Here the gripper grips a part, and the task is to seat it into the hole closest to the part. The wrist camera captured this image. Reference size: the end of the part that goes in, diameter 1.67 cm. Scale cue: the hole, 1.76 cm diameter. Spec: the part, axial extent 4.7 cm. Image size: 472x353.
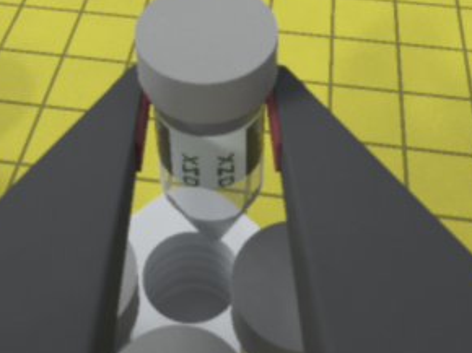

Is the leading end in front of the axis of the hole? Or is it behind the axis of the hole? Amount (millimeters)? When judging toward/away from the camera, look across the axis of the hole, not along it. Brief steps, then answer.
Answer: Leading end at (214,229), hole at (191,275)
Gap along the axis ≈ 12.2 mm
Pushed straight in, it lands at (213,271)
Its miss has a component of 3.3 px away from the viewer
Scale that way ≈ 5.24 px/mm
Offset = 3.3 / 5.24 = 0.6 mm
Answer: 0.6 mm behind
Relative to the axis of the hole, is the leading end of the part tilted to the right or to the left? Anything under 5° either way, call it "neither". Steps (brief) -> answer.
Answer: Leading end at (214,229)
30 mm back along its center line: (209,111)
If it were straight, that would be at (214,108)
The difference has a component of 5.6 px to the left
At about 6.64 px/mm, that's 5.6 / 6.64 = 0.8 mm
Its top leans asin(0.8 / 30) = 2° that way, so its leading end points to the right
Answer: neither
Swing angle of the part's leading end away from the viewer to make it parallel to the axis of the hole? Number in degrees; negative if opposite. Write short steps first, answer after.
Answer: If it were straight, the part would be seen about 35° from end-on
It's seen about 33° from end-on
Its top leans 35 - 33 = 2° toward the viewer, so its leading end points away from the viewer
Answer: -2
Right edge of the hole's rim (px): (240,274)
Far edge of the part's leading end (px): (213,219)
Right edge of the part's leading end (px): (226,229)
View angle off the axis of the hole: 32°
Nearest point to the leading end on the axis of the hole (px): (190,233)
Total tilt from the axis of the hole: 2°
